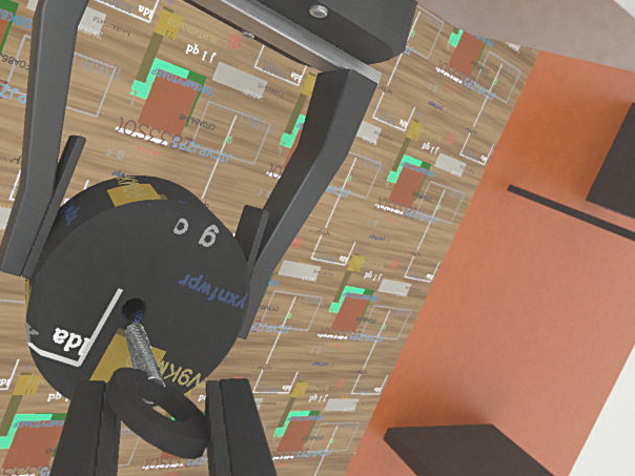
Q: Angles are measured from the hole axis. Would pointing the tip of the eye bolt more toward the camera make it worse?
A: No
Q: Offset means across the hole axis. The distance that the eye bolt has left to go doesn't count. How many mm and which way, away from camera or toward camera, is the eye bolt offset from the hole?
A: 5.1 mm away from the camera.
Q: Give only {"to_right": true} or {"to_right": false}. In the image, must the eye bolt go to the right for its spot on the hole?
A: {"to_right": true}
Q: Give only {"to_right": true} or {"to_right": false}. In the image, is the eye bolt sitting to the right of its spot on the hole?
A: {"to_right": false}
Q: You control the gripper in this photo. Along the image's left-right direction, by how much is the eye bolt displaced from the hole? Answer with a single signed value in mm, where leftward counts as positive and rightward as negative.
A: +1.7 mm
